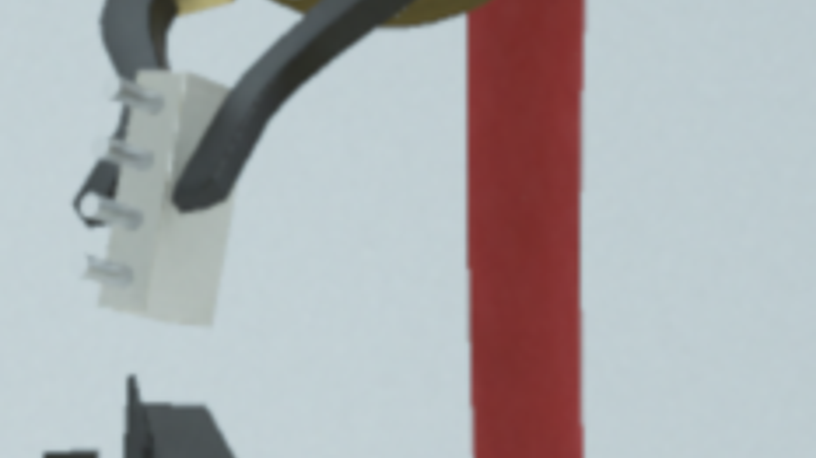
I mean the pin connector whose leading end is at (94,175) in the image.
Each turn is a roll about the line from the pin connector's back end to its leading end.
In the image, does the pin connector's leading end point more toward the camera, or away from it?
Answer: toward
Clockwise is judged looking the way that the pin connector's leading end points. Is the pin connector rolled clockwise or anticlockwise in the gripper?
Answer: anticlockwise
